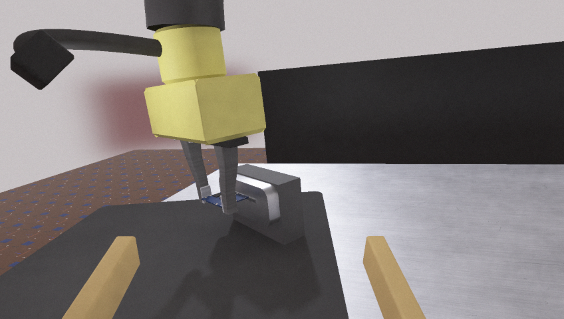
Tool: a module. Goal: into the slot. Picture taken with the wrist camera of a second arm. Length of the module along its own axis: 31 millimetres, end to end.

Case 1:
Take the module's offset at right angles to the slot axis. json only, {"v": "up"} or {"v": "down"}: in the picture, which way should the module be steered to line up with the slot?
{"v": "down"}

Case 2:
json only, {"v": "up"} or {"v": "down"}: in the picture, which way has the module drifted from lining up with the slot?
{"v": "up"}

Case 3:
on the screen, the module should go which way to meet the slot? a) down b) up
a

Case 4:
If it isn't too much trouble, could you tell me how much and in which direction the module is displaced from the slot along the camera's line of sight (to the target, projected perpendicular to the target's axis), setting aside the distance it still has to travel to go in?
4 mm away from the camera

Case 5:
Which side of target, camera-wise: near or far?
Far.
